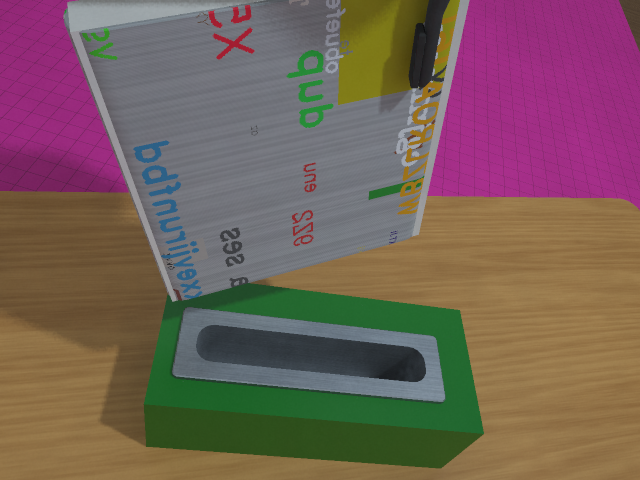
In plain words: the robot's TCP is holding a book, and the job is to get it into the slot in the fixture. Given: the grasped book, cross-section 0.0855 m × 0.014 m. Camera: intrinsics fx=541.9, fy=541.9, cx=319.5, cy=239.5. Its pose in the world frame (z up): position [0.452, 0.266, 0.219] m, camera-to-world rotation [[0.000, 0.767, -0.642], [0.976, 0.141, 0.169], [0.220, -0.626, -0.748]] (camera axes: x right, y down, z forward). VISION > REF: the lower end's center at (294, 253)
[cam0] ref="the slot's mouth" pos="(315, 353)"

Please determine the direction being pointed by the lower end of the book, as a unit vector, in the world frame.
[0.00, 0.22, -0.98]

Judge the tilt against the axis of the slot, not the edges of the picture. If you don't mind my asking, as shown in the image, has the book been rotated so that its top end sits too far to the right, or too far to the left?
Its top end sits 12° too far to the left.

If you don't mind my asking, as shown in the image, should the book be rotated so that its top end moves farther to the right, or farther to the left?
Its top end should move 12° farther to the right.

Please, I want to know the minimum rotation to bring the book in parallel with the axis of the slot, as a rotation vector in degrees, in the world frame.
[-13, 0, 0]

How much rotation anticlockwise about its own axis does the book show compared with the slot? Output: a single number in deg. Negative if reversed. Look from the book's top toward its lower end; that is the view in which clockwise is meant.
+19

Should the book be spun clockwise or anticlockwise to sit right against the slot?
clockwise

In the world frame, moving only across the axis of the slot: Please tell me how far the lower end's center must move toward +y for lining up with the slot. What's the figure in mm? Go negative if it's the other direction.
+15.0

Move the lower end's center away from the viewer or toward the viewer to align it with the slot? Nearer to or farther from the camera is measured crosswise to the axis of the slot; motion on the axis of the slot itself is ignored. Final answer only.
Toward

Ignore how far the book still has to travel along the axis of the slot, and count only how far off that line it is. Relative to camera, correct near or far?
Near

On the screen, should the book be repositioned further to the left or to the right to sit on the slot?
It should be repositioned further to the right.

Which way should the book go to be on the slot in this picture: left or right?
right

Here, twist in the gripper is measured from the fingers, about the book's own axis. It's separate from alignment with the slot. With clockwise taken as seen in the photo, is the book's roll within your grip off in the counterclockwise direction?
Yes

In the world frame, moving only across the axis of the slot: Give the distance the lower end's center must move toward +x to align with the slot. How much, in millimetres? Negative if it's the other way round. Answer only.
+16.8

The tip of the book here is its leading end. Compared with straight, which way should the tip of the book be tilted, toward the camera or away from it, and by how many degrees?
Toward the camera, 4°

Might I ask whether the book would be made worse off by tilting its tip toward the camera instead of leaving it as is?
No

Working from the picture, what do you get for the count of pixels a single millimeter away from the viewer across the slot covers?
2.4

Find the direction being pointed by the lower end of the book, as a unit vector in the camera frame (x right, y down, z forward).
[0.00, 0.64, 0.77]

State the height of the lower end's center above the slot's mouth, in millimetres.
36.0

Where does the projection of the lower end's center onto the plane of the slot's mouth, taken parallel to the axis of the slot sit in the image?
(277, 310)

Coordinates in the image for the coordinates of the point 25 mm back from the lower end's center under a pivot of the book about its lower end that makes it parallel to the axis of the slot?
(310, 202)
